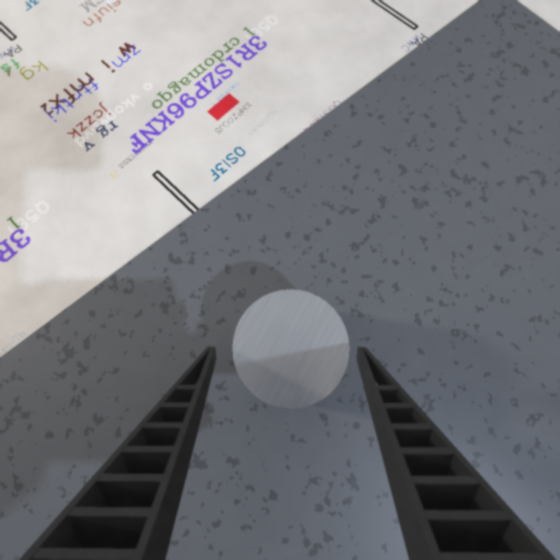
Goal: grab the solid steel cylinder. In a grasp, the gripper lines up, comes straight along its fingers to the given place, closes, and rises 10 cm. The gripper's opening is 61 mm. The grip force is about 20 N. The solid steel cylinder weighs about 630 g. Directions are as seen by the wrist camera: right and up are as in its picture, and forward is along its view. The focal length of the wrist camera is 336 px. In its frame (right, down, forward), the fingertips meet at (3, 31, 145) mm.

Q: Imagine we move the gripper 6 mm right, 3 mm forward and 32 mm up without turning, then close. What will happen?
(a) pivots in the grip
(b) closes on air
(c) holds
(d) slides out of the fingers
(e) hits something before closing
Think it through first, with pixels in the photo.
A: Open fingertips: (230, 278) and (368, 278)
Their height above the table: 46 mm
Way in: clear.
Between the pads: nothing. They close 7 mm to the side of it.
Answer: b

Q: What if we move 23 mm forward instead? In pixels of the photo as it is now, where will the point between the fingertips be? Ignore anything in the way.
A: (285, 342)

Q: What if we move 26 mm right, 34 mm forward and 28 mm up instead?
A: (334, 286)

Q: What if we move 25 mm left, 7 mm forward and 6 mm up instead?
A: (230, 336)

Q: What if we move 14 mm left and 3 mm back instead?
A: (252, 353)

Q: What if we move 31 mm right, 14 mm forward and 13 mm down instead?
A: (349, 373)
